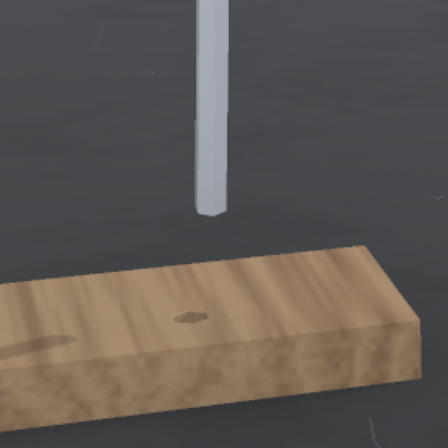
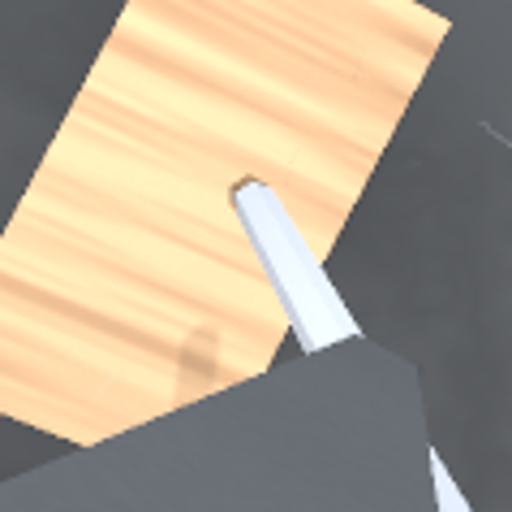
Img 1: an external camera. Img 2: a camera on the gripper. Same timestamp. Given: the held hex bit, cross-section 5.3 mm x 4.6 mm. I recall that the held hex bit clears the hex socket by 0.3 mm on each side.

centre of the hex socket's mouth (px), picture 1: [190, 316]
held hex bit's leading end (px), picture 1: [210, 209]
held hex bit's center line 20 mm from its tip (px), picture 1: [211, 100]
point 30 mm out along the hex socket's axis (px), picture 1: [182, 138]
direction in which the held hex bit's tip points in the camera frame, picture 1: [-0.08, 0.91, 0.41]
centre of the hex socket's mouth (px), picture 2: [249, 196]
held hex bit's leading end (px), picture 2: [253, 200]
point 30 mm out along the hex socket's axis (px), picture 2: [242, 267]
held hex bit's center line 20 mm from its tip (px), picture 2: [290, 266]
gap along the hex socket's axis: 17.5 mm
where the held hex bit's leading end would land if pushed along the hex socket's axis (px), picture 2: [256, 166]
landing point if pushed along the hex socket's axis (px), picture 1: [214, 311]
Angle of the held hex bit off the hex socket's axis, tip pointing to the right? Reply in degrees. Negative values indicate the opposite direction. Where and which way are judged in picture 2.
-12
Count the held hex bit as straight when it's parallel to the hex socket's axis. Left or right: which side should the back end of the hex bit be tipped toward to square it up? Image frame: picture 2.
Left
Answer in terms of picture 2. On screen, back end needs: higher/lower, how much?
Higher, 6°
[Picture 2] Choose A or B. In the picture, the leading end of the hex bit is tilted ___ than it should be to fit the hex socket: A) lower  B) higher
B
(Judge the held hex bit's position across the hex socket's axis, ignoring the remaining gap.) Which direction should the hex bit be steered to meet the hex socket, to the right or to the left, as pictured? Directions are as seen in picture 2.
It should be steered to the left.
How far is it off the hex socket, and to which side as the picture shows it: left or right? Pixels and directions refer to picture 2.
1.1 mm to the right
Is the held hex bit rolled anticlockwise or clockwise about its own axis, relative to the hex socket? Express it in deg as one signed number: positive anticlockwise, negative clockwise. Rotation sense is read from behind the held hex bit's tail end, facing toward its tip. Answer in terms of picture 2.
0
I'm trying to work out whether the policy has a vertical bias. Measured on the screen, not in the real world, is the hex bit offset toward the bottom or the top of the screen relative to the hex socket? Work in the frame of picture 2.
Top
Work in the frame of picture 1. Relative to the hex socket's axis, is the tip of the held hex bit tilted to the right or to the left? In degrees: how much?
2 degrees left
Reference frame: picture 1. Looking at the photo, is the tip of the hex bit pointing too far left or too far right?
It's pointing too far left.
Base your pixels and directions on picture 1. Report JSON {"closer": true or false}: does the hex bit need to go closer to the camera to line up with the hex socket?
{"closer": true}
